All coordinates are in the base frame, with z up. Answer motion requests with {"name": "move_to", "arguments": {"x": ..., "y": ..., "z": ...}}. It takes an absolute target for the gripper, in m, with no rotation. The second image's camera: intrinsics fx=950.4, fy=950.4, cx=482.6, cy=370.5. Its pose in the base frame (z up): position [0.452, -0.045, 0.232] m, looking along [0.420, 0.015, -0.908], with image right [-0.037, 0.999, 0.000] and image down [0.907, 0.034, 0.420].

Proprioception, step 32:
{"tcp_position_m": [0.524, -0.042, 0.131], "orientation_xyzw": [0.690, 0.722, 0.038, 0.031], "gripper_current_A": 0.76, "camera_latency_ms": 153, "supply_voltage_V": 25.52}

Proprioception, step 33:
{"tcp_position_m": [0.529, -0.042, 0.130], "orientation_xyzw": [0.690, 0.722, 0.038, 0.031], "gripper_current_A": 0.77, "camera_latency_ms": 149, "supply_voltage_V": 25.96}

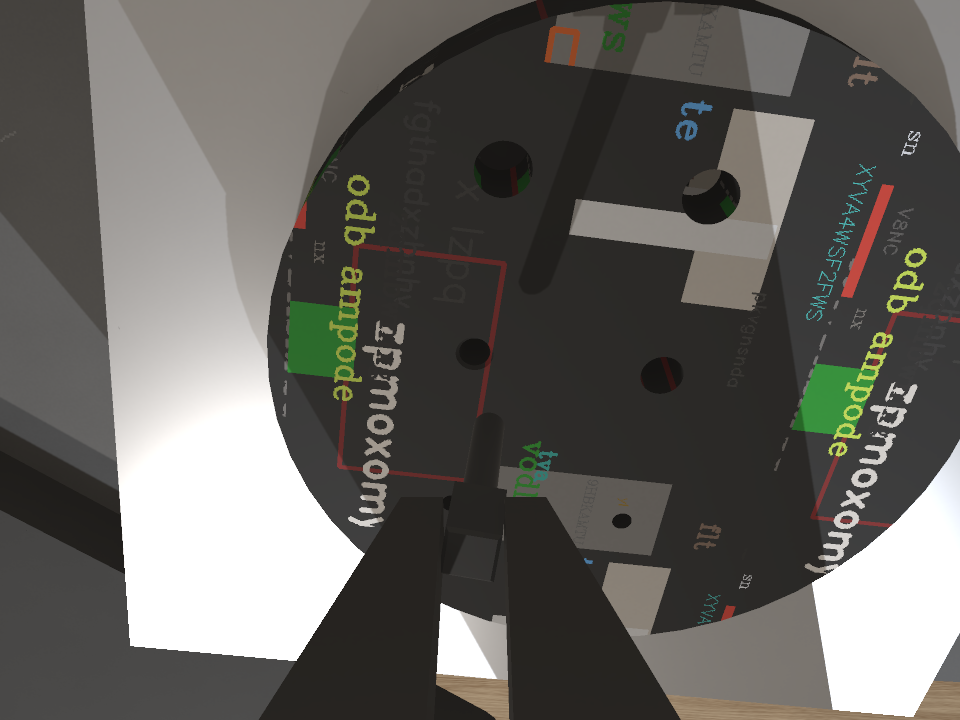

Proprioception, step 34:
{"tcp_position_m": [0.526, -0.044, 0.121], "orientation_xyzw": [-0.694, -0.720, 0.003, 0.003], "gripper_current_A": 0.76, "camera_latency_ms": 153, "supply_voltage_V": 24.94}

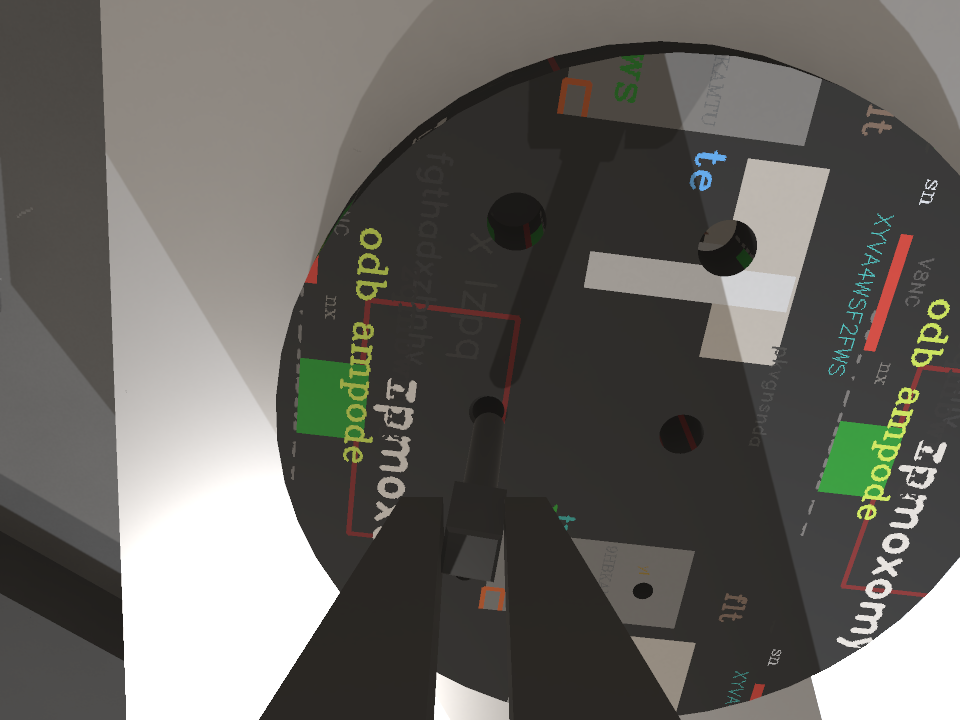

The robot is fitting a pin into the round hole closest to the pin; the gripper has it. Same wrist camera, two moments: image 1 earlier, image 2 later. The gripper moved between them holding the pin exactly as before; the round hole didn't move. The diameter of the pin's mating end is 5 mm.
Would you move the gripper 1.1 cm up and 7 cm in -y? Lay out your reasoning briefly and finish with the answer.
Now at [0.526, -0.044, 0.121]
Move by [0.000, -0.070, 0.011]
x: 0.526 + 0.000 = 0.526
y: -0.044 - 0.070 = -0.114
z: 0.121 + 0.011 = 0.132
Answer: {"name": "move_to", "arguments": {"x": 0.526, "y": -0.114, "z": 0.132}}

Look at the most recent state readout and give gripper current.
0.76 A

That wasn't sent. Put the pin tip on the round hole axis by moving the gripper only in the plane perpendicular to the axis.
{"name": "move_to", "arguments": {"x": 0.526, "y": -0.044, "z": 0.121}}
